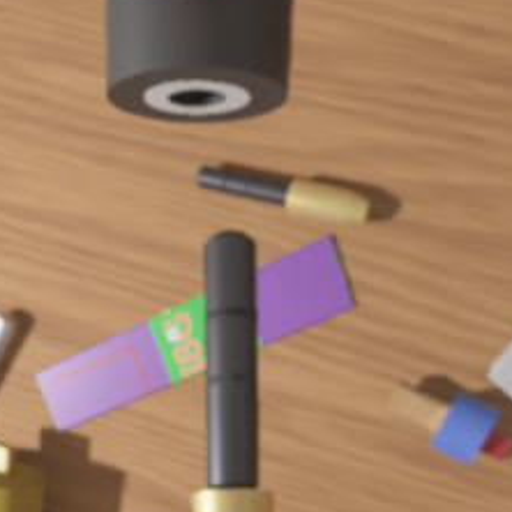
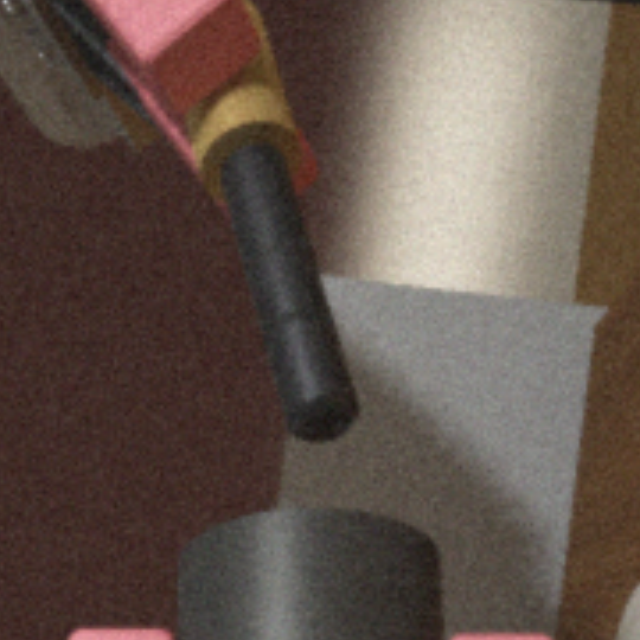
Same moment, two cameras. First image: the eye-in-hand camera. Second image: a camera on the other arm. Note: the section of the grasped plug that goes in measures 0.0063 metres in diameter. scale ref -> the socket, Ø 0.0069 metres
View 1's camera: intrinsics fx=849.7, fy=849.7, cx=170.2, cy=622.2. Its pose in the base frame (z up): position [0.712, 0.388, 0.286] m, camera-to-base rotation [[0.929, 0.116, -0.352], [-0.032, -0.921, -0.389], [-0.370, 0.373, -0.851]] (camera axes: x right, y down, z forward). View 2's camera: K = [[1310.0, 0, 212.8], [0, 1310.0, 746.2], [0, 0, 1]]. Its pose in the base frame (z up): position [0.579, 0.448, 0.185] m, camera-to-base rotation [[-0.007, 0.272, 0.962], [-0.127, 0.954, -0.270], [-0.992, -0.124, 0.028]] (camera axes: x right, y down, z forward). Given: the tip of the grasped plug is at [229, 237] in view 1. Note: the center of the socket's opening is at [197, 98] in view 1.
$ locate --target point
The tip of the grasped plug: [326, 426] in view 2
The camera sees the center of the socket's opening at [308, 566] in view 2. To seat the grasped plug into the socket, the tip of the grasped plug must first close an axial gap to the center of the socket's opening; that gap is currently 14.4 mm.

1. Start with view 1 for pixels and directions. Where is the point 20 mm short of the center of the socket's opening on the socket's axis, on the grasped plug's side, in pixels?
[193, 288]
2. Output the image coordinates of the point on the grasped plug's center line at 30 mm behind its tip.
[233, 493]
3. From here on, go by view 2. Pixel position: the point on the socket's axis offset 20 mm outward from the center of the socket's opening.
[306, 342]
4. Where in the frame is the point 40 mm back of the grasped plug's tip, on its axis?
[228, 86]
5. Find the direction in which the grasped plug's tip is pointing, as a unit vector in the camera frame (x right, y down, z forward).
[0.20, 0.91, -0.37]
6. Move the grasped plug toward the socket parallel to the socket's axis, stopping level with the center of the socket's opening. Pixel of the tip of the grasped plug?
[328, 584]
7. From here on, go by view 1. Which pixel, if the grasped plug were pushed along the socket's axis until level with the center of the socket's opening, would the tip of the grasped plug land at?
[233, 99]
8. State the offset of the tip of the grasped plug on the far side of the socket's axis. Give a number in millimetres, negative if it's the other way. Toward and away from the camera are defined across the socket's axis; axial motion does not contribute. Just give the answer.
1
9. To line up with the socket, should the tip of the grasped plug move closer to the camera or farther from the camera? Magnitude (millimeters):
closer, 1 mm
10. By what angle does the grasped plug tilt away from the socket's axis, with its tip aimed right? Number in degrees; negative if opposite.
-2
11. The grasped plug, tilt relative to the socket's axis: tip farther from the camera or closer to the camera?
farther
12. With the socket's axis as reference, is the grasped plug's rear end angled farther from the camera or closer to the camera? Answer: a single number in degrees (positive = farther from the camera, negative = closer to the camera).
-14
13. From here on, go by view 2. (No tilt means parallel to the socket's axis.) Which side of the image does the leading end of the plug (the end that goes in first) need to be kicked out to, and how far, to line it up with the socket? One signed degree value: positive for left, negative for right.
13°
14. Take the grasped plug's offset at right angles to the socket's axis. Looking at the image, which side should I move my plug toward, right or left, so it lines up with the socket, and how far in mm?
Left, 2 mm
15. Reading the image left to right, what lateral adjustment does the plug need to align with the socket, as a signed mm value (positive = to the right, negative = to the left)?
-2 mm
